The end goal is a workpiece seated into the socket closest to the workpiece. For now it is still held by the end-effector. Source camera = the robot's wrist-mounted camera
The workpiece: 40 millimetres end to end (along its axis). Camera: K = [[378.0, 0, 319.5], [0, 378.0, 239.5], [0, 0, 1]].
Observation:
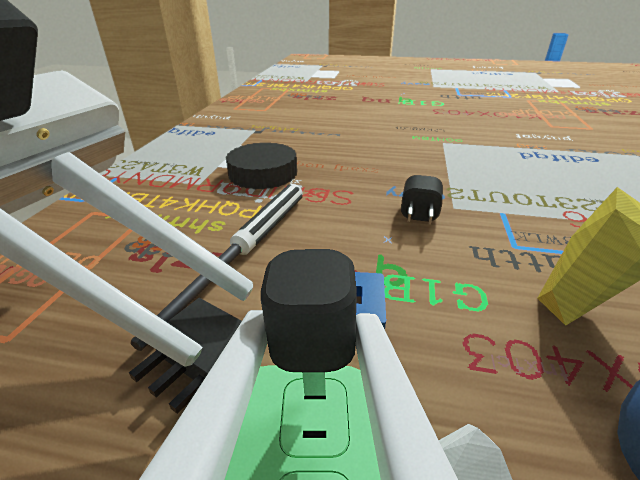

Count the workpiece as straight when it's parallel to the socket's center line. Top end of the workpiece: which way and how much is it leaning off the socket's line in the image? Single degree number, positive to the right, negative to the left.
-2°
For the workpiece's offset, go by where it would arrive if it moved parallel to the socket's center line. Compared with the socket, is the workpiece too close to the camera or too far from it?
Too far
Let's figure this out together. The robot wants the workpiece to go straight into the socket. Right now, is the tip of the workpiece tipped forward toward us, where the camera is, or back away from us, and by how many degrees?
Forward toward us, 2 degrees.
